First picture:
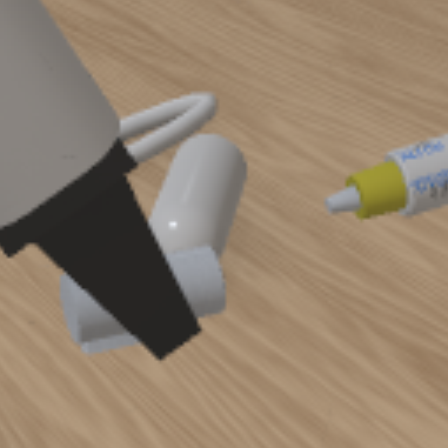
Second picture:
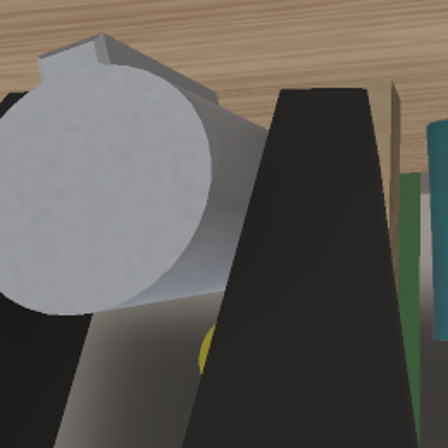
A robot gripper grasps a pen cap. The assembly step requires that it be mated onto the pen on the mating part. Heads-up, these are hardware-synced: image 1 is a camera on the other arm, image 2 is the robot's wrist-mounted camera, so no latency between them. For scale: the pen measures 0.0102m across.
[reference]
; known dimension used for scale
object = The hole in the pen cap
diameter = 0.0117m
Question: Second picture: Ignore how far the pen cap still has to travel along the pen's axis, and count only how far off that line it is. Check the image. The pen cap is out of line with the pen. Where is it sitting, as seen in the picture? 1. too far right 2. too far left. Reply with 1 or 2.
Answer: 1
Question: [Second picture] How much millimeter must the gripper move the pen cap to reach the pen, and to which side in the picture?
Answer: 6.9 mm to the left
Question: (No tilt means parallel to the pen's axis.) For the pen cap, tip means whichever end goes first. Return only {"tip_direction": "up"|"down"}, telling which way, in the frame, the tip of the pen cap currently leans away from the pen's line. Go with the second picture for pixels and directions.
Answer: {"tip_direction": "up"}
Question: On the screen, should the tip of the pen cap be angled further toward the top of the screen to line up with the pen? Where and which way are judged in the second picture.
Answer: No
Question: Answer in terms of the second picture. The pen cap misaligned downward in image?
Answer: No
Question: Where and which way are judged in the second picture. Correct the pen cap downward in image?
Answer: Yes
